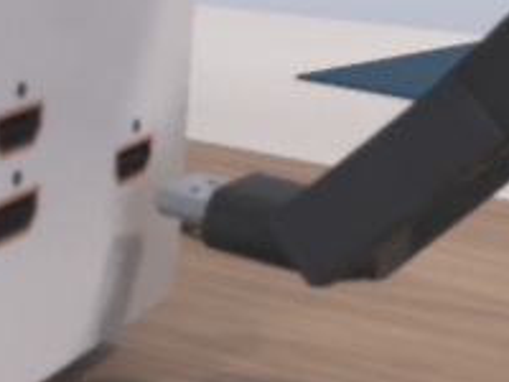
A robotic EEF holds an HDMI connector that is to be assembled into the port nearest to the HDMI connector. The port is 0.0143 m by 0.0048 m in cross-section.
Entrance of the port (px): (133, 160)
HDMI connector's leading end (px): (175, 194)
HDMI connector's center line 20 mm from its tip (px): (298, 226)
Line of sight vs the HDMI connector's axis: 67.3 deg
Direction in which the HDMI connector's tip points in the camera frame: [-0.89, -0.22, 0.39]
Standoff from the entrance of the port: 5.1 mm
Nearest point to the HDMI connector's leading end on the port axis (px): (165, 164)
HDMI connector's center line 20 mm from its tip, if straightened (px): (303, 212)
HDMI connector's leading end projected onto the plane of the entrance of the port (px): (143, 189)
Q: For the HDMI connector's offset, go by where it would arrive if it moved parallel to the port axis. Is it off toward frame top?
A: No
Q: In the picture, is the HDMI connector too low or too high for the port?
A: It's too low in the picture.
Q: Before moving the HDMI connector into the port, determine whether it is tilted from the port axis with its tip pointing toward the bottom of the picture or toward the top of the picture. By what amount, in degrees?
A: Up, 6.0 deg
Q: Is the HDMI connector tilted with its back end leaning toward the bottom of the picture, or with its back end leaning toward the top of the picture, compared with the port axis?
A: Down
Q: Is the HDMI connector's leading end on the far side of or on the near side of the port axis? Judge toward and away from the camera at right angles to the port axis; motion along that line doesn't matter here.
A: Far side
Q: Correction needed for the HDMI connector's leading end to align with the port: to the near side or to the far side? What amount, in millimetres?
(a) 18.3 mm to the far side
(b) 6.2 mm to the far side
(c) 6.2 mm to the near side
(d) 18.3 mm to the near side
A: c
